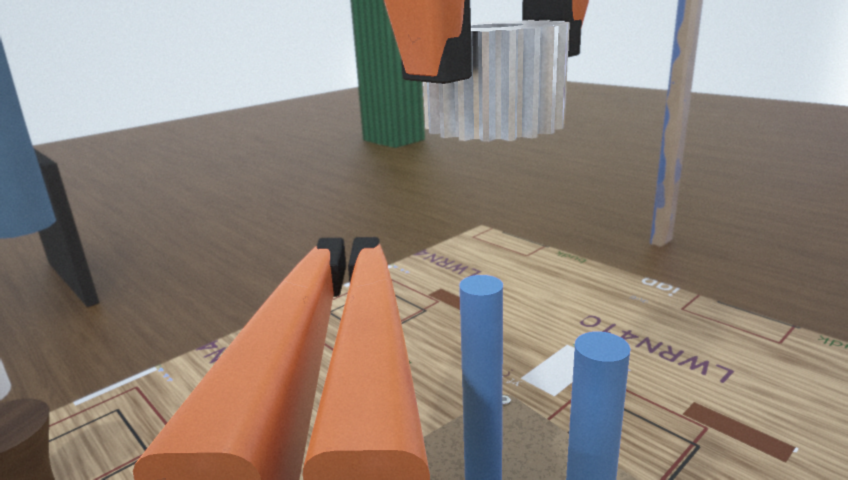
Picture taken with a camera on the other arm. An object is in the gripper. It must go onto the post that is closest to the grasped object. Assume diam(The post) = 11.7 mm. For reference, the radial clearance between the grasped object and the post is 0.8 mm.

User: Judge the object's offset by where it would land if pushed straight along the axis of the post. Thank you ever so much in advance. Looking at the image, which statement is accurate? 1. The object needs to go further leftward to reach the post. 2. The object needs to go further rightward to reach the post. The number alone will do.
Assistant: 1
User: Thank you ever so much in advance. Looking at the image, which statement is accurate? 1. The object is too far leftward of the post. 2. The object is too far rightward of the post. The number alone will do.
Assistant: 2
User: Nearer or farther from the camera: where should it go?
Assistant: nearer
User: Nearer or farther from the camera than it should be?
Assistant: farther
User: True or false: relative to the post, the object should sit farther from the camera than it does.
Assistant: False
